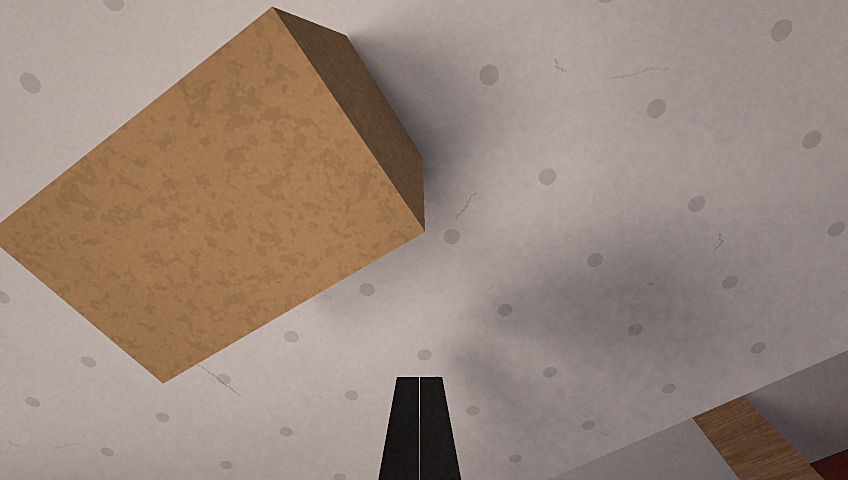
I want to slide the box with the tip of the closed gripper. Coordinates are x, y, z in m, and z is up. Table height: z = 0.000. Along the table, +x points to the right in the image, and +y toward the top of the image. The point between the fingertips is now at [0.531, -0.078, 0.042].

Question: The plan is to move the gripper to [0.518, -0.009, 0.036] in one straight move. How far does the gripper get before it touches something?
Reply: About 0.041 m

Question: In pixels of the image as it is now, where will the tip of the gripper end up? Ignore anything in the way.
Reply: [359, 141]
